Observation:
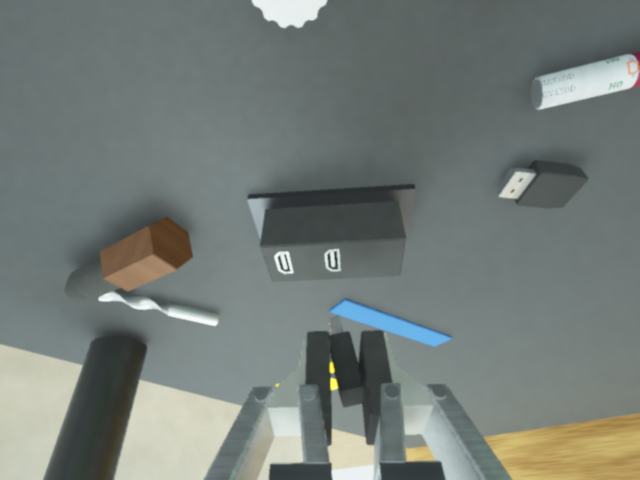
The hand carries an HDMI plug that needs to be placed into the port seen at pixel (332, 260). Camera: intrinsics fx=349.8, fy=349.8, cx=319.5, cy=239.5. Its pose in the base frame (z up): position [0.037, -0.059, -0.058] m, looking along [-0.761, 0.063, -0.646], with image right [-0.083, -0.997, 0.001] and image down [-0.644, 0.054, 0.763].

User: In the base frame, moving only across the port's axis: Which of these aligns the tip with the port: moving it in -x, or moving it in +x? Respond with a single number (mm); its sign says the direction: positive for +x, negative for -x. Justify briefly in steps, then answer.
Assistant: Move right ≈ -0.2 mm, along [-0.04, -1.00, 0.00]
Move away from the camera ≈ -10.1 mm, along [-1.00, 0.04, 0.00]
x: -0.2 × -0.04 + -10.1 × -1.0 = 10.1 mm
So: 10.1

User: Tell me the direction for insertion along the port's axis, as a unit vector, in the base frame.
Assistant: [0.00, 0.00, -1.00]

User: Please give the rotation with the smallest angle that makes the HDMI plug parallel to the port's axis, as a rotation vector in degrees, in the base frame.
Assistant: [-11, -3, 0]

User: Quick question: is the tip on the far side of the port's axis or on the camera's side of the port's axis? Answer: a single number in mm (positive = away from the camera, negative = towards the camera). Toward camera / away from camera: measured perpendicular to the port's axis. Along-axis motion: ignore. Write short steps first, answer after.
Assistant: Tip at x=335, y=324, port at x=332, y=260
Gap along the axis ≈ 26.1 mm
Pushed straight in, it lands at x=333, y=273
Its miss has a component of 12.8 px away from the camera
Scale that way ≈ 1.27 px/mm
Offset = 12.8 / 1.27 = 10.1 mm
So: 10.1

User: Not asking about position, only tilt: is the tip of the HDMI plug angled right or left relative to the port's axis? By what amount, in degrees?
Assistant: 10° left

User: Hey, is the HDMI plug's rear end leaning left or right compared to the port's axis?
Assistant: right

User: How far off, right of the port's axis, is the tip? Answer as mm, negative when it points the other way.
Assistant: 0.2

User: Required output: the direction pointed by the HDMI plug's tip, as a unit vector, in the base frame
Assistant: [-0.05, 0.18, -0.98]
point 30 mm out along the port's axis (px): x=334, y=321
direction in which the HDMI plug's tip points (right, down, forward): [-0.18, -0.71, 0.69]
